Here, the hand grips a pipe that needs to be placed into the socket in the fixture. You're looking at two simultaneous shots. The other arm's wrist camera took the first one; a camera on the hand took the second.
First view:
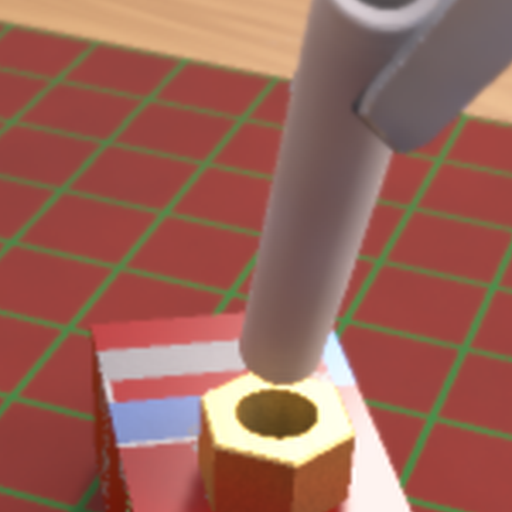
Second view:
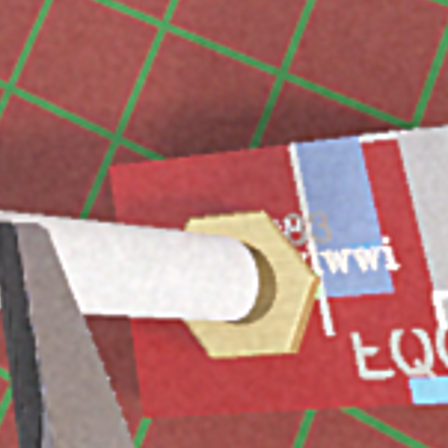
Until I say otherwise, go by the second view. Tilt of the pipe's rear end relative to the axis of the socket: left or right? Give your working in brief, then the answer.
Tip at (225, 277)
20 mm back along its center line: (103, 267)
If it were straight, that would be at (196, 265)
The difference has a component of 98.3 px left
At about 9.4 px/mm, that's 98.3 / 9.4 = 10.5 mm
Its rear end leans asin(10.5 / 20) = 32° that way, so its tip points right
=> Left
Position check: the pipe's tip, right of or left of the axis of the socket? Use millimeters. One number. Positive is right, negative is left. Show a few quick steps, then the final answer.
Tip at (225, 277), socket at (236, 282)
Gap along the axis ≈ 9.0 mm
Pushed straight in, it lands at (236, 282)
Its miss has a component of 0.3 px right
Scale that way ≈ 8.3 px/mm
Offset = 0.3 / 8.3 = 0.0 mm
=> 0.0
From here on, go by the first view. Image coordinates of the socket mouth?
(277, 413)
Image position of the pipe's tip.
(281, 347)
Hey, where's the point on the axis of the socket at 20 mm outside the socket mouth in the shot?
(286, 259)
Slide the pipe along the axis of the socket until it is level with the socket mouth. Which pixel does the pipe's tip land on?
(277, 413)
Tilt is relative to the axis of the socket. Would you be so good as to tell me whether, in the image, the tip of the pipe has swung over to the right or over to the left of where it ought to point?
It has swung 5° over to the left.
